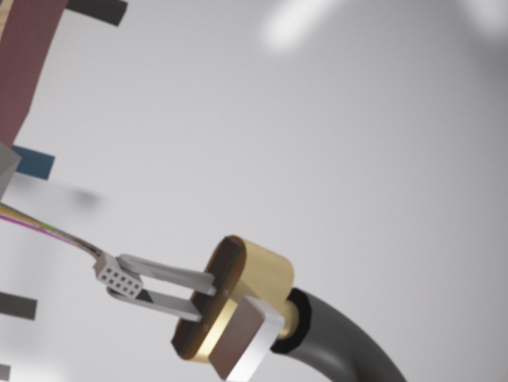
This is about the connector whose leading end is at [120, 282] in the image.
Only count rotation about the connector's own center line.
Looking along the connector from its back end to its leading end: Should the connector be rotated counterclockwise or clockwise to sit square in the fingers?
Clockwise
